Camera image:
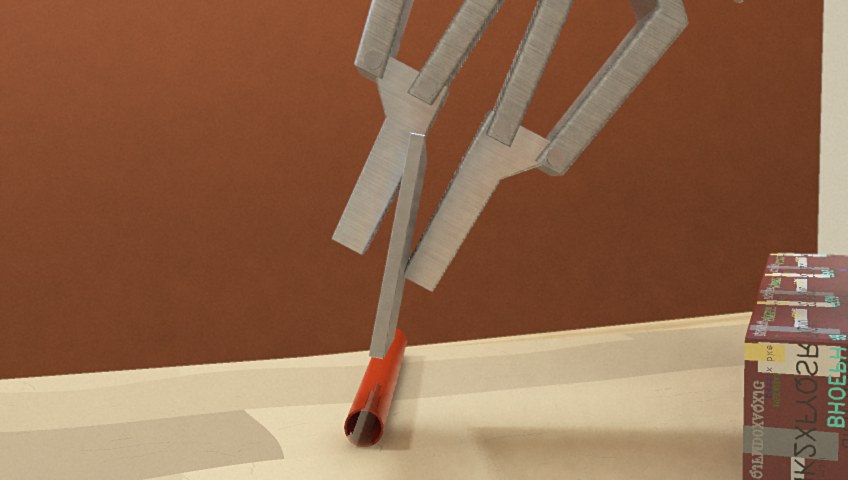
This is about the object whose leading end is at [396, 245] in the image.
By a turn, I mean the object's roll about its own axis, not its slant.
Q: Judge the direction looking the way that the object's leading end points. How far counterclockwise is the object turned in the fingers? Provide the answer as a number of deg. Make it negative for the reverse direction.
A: -17
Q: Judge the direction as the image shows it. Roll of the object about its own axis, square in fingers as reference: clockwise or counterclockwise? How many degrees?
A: counterclockwise, 17°
